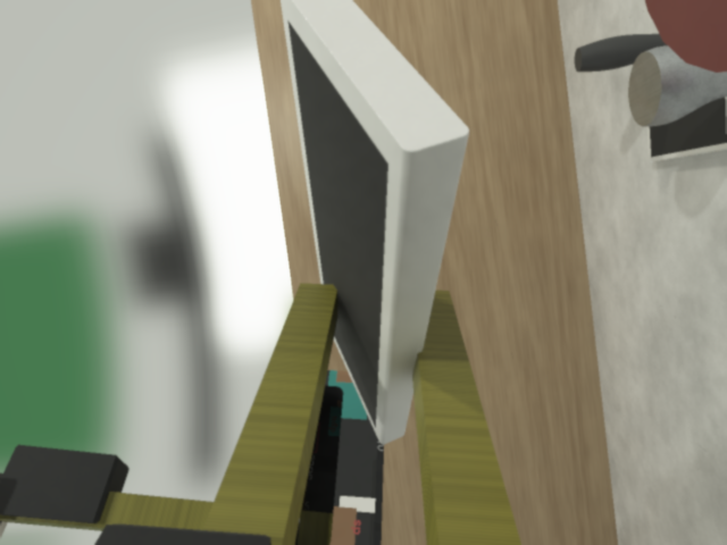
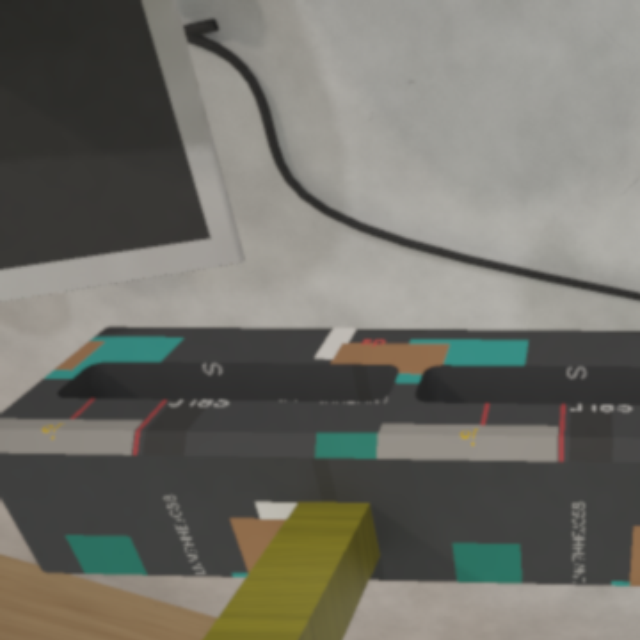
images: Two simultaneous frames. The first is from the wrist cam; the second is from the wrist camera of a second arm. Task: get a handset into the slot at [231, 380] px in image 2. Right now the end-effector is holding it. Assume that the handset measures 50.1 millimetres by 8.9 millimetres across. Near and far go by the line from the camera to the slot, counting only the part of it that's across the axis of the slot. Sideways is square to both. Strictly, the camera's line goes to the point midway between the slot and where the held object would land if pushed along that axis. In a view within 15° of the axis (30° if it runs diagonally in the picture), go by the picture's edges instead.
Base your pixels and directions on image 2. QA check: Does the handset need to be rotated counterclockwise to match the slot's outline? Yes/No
No
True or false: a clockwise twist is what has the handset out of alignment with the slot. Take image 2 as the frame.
False
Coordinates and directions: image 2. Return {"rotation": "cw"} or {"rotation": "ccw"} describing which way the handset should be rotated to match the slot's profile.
{"rotation": "cw"}
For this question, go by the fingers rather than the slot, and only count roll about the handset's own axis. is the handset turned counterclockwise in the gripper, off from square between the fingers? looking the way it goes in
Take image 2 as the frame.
yes
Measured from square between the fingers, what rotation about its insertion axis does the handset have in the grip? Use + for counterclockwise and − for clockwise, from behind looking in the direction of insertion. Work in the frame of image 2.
27°
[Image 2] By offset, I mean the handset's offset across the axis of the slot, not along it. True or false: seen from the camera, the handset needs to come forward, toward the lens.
True
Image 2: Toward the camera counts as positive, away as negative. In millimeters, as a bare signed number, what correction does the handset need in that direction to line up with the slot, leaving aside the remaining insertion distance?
25.5
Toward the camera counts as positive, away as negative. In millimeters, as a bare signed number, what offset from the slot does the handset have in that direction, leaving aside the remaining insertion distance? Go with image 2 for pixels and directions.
-25.5
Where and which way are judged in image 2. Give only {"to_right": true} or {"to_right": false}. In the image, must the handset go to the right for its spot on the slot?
{"to_right": true}
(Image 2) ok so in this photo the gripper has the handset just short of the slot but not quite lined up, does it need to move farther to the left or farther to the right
farther to the right
